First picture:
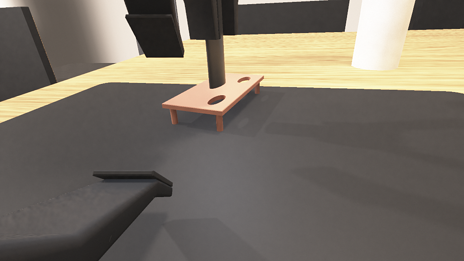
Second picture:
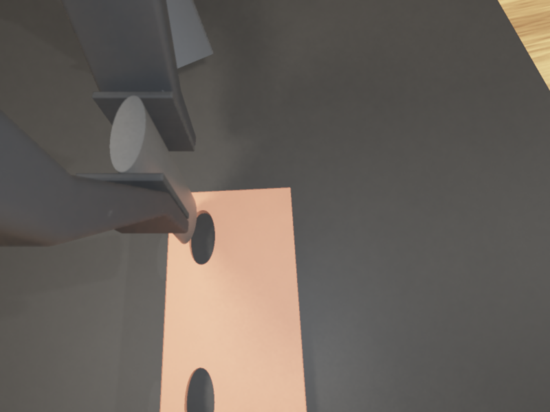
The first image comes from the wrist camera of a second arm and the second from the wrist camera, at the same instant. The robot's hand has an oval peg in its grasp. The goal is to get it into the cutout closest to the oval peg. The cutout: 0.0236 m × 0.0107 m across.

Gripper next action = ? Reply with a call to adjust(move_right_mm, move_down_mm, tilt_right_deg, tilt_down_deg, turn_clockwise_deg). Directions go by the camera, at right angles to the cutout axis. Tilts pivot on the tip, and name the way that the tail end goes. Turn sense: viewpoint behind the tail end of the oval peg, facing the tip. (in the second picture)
adjust(3.8, 3.5, 0, 0, -3)
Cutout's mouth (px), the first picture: [216, 99]
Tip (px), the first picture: [217, 84]
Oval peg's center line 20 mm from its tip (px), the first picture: [215, 57]
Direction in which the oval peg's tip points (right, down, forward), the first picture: [0.04, 0.89, 0.45]
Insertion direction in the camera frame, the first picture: [0.04, 0.89, 0.45]
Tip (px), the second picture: [186, 218]
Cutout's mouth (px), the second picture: [202, 236]
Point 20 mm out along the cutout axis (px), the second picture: [192, 221]
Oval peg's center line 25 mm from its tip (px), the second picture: [169, 192]
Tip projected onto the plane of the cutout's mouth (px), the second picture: [193, 228]
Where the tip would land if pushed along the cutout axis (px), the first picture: [219, 101]
